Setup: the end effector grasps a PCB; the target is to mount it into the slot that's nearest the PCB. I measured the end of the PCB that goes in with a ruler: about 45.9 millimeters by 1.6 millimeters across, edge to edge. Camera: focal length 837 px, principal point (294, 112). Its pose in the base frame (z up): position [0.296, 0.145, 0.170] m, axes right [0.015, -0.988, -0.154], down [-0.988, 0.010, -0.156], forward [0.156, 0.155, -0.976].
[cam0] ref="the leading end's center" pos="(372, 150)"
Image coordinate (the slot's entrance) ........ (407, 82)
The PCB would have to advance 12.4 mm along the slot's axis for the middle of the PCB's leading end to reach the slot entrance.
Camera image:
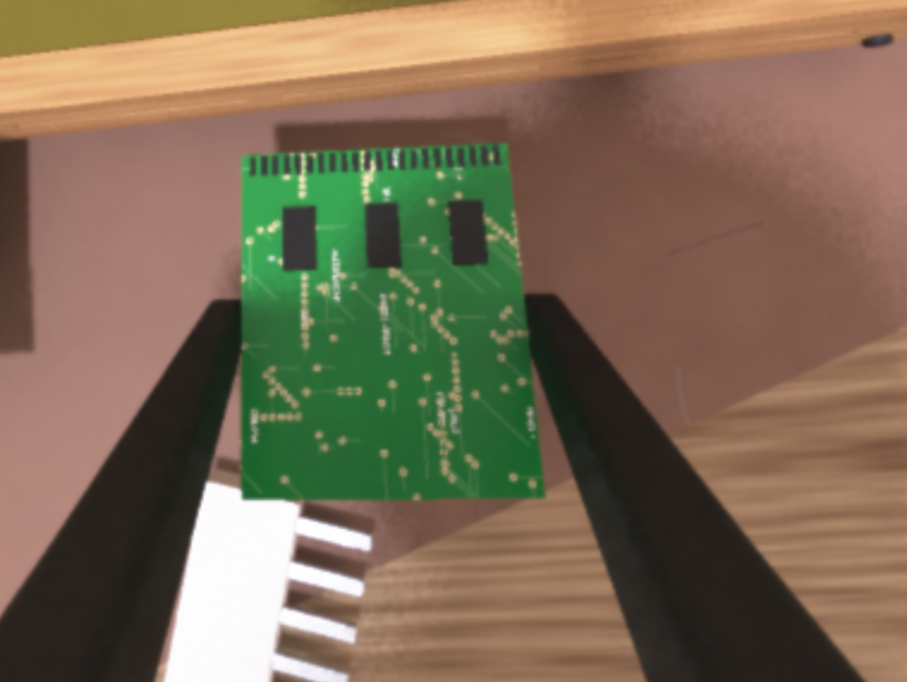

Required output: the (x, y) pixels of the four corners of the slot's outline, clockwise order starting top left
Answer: (281, 95), (538, 66), (537, 68), (283, 97)
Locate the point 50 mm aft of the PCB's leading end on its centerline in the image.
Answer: (388, 459)
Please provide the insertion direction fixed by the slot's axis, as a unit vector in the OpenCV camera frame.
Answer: [-0.08, -0.98, 0.17]
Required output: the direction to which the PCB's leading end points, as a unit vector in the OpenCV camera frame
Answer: [-0.02, -0.94, 0.34]
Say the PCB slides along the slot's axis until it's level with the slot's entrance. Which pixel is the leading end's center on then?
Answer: (365, 80)
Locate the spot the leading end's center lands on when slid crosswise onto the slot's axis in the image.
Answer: (414, 149)
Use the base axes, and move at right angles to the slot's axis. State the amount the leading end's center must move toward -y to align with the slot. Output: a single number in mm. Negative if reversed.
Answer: 7.2
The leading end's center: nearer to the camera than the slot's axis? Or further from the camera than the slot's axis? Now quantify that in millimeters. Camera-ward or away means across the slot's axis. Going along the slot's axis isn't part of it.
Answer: Unclear from this view: somewhere between 8.0 mm nearer and 2.0 mm further. I'd look again from closer, or from another side.
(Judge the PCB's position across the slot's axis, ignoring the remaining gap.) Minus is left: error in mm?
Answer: -7.4 mm
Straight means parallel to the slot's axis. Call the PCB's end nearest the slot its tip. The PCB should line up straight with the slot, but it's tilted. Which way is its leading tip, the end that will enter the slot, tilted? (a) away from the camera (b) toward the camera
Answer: a
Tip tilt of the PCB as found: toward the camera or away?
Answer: As found, the tip is tilted 10.6° away from the camera.
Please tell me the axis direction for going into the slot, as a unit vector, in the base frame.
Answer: [0.99, 0.10, 0.00]
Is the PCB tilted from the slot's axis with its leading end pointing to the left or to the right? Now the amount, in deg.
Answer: Right, 2.5°
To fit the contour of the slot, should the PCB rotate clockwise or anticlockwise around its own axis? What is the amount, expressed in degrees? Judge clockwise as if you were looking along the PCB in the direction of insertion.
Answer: Anticlockwise, 3.5°
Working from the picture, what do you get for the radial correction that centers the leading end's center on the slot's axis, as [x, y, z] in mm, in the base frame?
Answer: [0.7, -7.2, -5.8]
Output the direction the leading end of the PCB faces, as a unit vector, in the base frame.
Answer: [0.98, 0.06, -0.18]
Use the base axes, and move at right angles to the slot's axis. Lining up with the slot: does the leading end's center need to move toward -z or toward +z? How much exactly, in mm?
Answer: Hard to tell from this view: somewhere between 10.0 mm -z and 0.0 mm. I'd look again from closer, or from another side.
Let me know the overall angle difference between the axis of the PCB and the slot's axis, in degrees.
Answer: 10.9°
